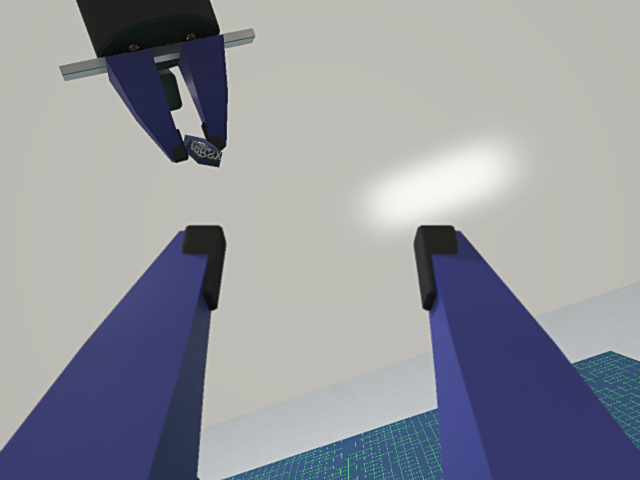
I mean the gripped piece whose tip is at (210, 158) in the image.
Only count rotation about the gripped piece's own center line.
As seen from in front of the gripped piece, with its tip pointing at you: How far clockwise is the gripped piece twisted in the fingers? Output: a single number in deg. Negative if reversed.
+26
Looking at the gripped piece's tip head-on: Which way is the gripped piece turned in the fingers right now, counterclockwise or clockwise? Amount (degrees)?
26 degrees clockwise
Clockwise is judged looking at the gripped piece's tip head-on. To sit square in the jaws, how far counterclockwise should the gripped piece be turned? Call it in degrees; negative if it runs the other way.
+26
